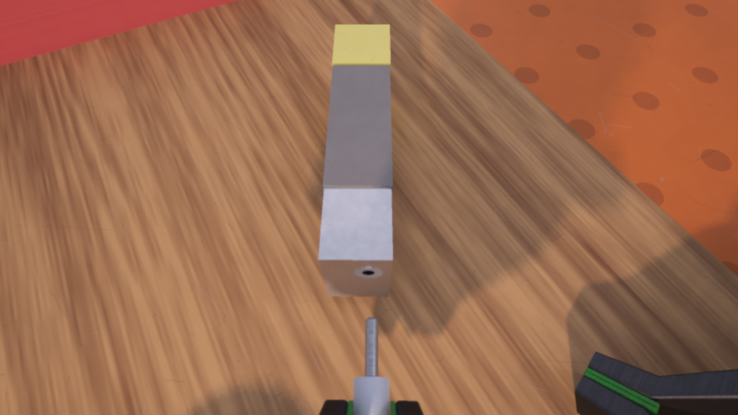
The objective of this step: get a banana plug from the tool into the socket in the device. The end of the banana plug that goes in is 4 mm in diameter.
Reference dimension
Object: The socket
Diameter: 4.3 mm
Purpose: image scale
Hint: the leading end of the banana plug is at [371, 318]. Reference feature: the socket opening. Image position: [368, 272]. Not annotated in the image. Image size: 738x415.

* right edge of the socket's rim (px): [374, 272]
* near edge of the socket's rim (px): [368, 270]
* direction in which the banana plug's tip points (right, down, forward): [0.01, -0.86, 0.51]
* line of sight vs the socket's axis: 68 deg
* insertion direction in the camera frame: [0.01, -0.86, 0.51]

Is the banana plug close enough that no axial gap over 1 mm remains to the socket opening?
no
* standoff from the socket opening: 16.3 mm
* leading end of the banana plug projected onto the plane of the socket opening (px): [372, 270]

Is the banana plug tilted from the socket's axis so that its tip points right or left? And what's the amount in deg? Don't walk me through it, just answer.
0 deg

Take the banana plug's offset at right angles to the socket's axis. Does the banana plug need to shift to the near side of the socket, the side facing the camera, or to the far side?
far

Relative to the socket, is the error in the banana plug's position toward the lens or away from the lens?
Toward the lens

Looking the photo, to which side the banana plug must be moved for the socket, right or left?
Left
